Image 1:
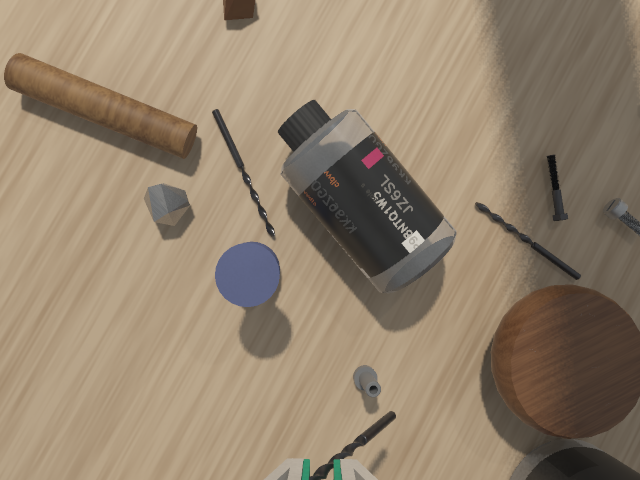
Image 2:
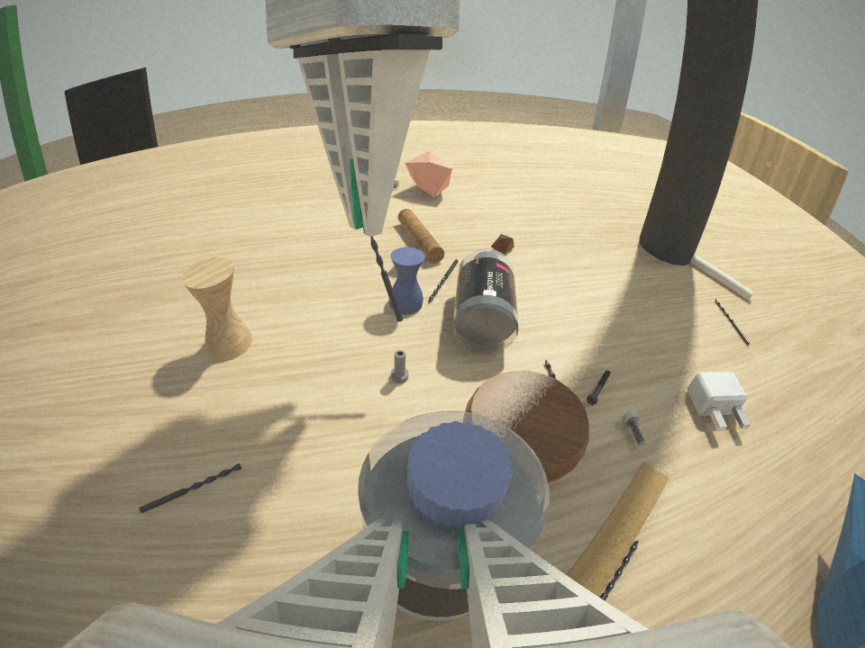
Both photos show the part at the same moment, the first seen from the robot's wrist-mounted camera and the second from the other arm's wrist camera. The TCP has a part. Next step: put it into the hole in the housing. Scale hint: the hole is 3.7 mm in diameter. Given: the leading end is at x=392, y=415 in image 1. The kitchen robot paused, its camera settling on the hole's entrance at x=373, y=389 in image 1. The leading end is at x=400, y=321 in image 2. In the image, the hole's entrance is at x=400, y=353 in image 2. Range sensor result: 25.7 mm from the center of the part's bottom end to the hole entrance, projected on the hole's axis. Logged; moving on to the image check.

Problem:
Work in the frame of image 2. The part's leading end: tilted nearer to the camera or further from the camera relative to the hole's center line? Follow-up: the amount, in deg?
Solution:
Nearer, 28°
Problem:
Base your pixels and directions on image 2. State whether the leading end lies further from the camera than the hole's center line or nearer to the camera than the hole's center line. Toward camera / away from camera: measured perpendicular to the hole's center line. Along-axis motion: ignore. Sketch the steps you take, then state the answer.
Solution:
Image 2: leading end at x=400, y=321, hole at x=400, y=353
Image 1: leading end at x=392, y=415, hole at x=373, y=389
Let g be the gap along the axis, d the offset away from image 2's camera, and s the offset to the right in image 2
s ≈ -0.2 mm
In image 2 it looks 16.9 mm out along the axis: 0.71 g + 0.7 d = 16.9
In image 1 it looks 10.8 mm out along the axis: 0.35 g - 0.91 d - 0.23 s = 10.8
Solving: g = 25.7 mm, d = -1.9 mm
Answer: Nearer
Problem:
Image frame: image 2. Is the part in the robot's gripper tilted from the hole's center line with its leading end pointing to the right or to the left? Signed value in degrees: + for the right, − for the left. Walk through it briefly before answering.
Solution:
Leading end at x=400, y=321
30 mm back along its center line: x=381, y=266
If it were straight, that would be at x=401, y=273
The difference has a component of 21.0 px to the left
At about 2.02 px/mm, that's 21.0 / 2.02 = 10.4 mm
Its rear end leans asin(10.4 / 30) = 20° that way, so its leading end points to the right
Answer: 20
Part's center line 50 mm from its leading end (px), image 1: x=328, y=468
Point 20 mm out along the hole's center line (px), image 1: x=384, y=406
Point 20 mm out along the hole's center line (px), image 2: x=400, y=326
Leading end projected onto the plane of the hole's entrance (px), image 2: x=399, y=355
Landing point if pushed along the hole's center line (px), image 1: x=376, y=393
